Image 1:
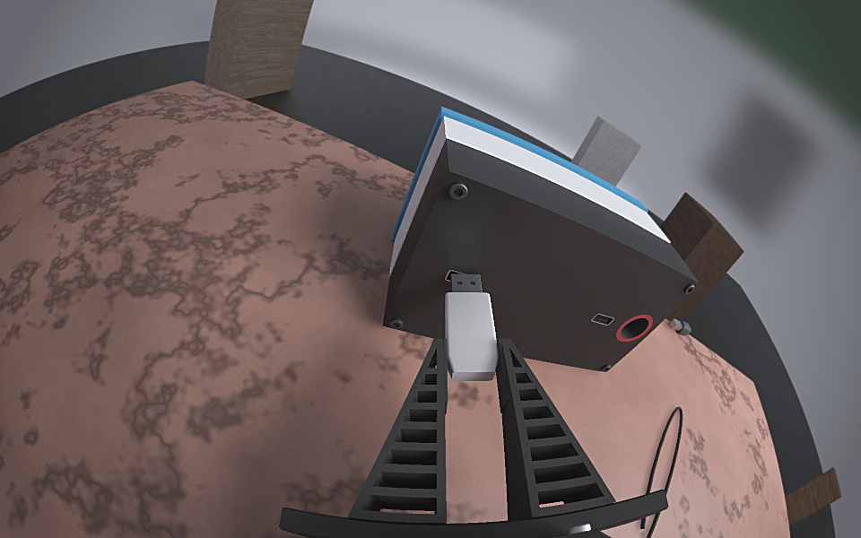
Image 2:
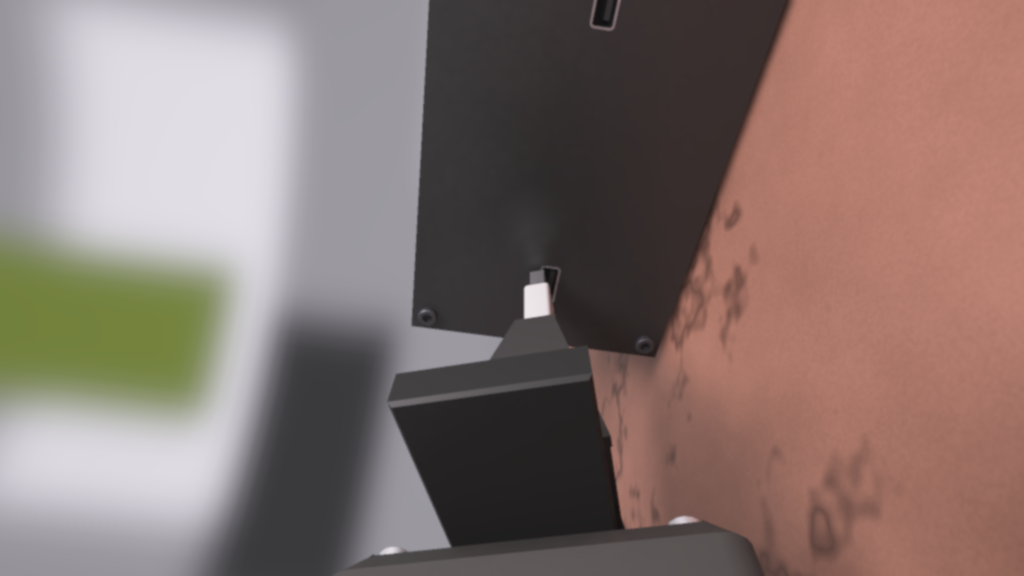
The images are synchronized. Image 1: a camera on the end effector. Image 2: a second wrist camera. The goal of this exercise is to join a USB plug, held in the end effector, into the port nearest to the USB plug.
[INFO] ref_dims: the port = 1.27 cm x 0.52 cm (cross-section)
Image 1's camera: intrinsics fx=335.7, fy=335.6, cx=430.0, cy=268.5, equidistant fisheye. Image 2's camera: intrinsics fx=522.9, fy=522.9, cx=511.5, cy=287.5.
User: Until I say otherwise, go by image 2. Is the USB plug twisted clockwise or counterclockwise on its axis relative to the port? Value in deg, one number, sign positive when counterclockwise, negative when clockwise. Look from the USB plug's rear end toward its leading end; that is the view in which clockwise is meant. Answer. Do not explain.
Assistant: 20
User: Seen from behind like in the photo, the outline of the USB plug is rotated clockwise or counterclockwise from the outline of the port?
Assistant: counterclockwise
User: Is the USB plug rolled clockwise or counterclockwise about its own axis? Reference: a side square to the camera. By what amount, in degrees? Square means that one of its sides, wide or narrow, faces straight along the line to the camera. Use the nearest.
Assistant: Counterclockwise, 8°
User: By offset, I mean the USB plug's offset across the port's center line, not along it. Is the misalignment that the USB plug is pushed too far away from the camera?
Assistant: No
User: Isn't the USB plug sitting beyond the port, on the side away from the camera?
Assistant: No
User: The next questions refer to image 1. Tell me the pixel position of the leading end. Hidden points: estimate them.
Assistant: (465, 277)
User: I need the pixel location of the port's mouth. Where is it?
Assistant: (462, 278)
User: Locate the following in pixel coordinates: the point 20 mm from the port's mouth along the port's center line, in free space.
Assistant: (464, 314)
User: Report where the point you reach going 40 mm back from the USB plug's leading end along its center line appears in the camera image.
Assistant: (471, 358)
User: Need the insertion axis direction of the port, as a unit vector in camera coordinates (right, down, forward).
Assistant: [0.01, -0.65, 0.76]
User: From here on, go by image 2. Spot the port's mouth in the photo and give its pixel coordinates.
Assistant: (547, 285)
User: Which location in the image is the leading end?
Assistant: (540, 286)
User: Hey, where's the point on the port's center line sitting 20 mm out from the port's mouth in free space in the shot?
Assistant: (550, 320)
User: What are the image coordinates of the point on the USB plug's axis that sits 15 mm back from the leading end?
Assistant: (541, 312)
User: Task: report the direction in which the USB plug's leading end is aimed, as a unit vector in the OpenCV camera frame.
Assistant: [0.02, -0.52, 0.86]
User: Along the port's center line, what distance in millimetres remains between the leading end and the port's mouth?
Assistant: 1.9 mm
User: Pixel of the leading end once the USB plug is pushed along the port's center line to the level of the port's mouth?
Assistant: (539, 283)
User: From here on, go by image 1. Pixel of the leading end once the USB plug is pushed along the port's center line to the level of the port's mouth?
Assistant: (464, 274)
